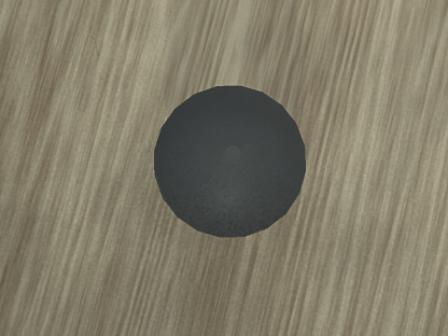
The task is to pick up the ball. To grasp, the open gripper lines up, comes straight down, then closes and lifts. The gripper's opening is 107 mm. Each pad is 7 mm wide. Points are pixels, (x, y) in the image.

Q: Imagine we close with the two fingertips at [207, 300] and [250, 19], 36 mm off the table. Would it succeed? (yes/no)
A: yes
